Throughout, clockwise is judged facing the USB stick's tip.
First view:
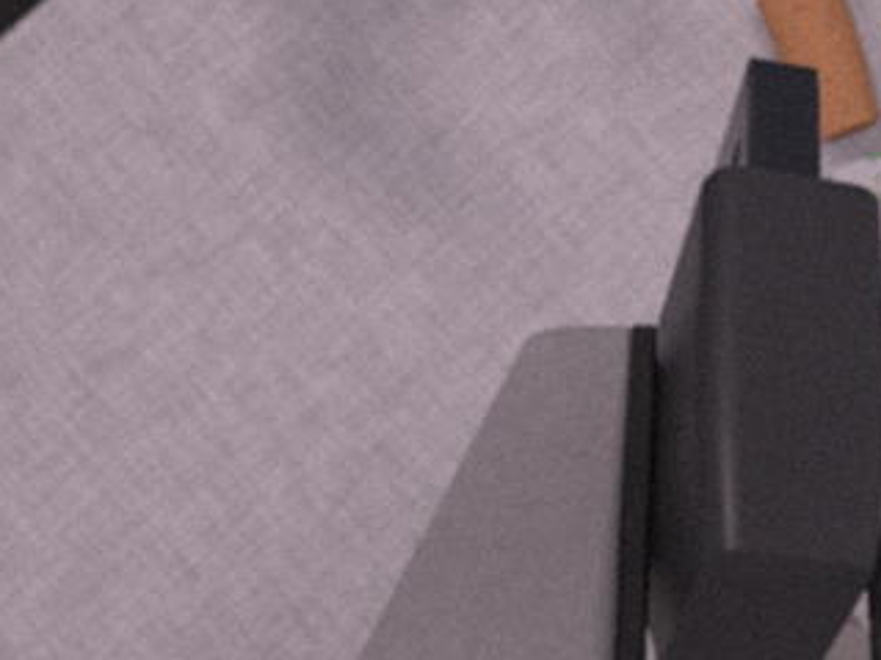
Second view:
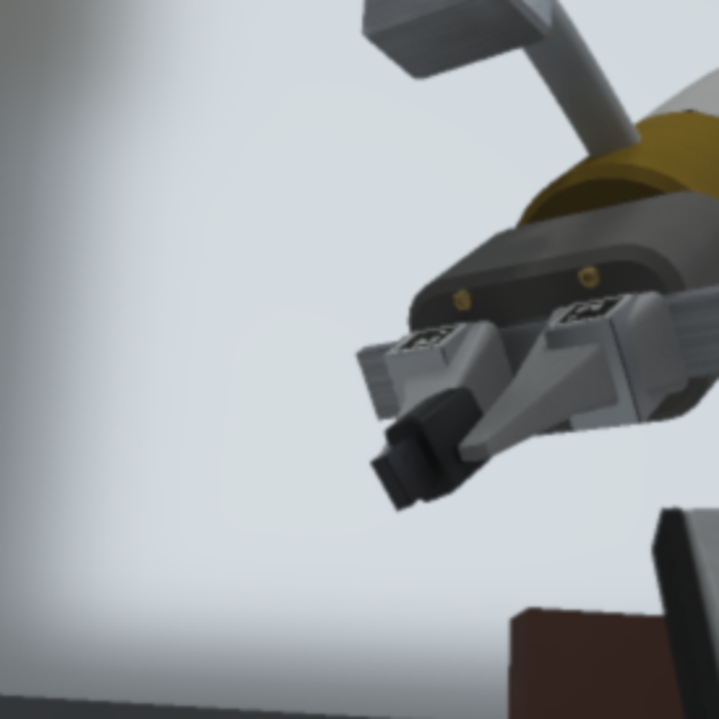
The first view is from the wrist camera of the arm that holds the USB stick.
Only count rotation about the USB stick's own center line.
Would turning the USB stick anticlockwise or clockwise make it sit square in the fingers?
Clockwise
